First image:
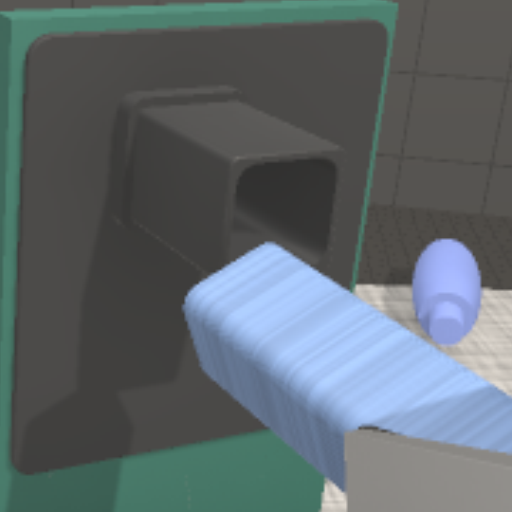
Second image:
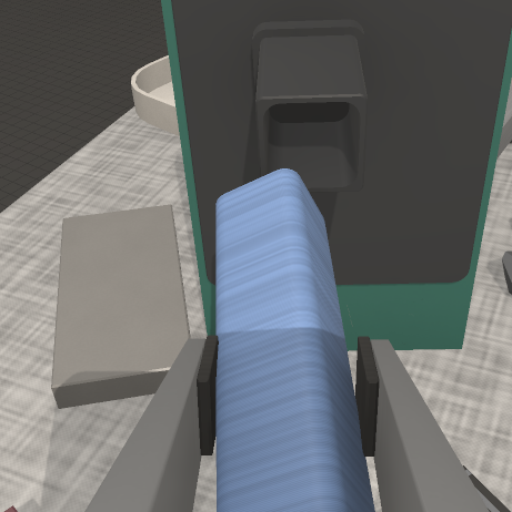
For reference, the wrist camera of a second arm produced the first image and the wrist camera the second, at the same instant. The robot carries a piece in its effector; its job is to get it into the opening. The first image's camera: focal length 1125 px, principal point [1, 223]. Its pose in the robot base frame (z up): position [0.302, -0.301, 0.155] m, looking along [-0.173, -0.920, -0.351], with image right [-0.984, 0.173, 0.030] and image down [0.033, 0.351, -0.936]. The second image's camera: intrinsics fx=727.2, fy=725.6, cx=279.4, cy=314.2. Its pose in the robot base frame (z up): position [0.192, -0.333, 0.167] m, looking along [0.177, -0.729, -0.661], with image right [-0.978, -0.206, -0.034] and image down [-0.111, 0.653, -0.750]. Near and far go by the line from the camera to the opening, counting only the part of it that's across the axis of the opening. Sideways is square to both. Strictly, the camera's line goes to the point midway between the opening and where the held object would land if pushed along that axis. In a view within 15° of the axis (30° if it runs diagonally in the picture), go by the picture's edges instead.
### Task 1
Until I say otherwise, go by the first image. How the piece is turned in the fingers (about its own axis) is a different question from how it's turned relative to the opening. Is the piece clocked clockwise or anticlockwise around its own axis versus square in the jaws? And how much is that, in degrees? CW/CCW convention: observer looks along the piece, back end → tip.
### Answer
anticlockwise, 25.8°
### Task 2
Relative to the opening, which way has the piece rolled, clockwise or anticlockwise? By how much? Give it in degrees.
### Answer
anticlockwise, 24.2°
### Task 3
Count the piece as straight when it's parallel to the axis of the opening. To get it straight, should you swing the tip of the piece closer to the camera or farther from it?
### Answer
farther
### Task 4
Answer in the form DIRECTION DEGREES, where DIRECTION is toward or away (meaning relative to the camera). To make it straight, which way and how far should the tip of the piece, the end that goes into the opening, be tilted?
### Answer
away 5.5
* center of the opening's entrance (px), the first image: [283, 217]
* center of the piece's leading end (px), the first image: [241, 310]
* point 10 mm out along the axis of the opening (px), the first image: [317, 236]
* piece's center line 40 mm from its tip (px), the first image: [403, 432]
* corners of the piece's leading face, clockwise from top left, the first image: [179, 295], [277, 235], [298, 323], [206, 382]
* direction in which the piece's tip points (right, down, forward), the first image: [-0.43, -0.39, 0.82]
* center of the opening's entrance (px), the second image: [311, 147]
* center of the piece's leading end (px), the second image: [271, 215]
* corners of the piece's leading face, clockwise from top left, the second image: [209, 200], [292, 163], [329, 229], [252, 261]
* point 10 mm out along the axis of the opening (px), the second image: [312, 170]
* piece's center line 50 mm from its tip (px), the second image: [286, 379]
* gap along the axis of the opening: 0.004 m
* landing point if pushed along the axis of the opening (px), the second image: [271, 205]
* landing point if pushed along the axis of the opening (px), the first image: [228, 300]
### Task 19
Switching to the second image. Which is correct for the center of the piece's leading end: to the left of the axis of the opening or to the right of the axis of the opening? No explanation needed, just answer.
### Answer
left
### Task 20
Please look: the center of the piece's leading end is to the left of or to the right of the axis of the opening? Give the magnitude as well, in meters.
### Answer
left, 0.009 m
